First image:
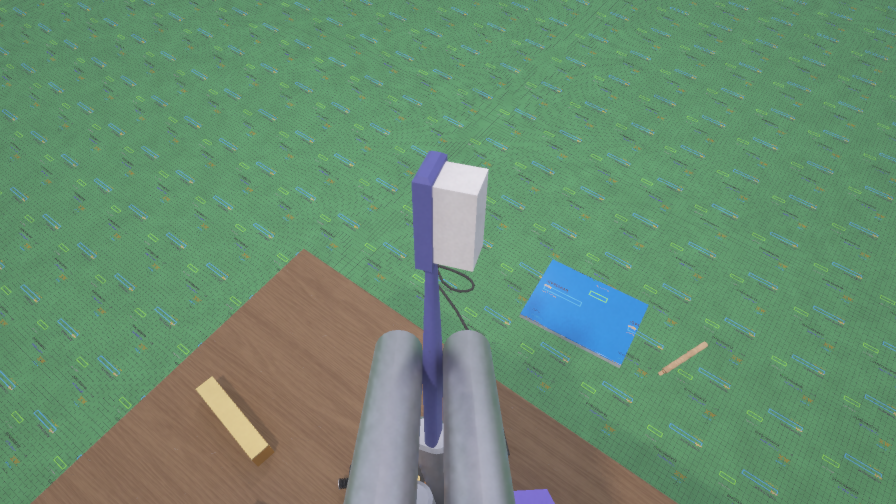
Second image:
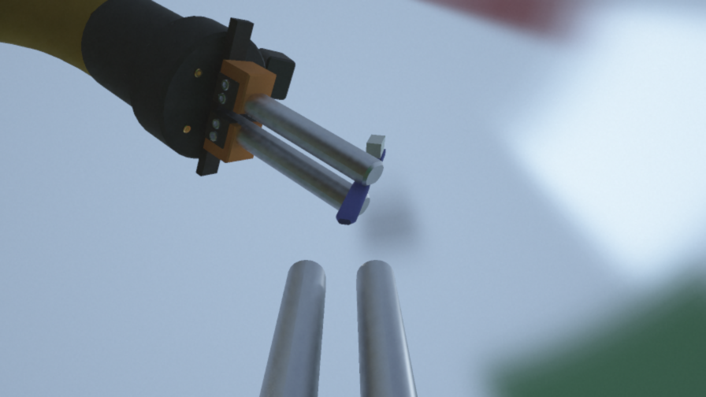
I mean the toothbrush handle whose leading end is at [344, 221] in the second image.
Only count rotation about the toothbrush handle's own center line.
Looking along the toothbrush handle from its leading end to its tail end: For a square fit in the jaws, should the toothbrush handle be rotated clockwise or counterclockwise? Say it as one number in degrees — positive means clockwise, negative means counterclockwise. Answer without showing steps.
17.3
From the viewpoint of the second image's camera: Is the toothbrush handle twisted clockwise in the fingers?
no
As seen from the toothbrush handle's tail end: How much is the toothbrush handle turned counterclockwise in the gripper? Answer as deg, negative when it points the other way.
-17.3
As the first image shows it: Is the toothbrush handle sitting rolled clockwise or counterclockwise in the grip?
clockwise
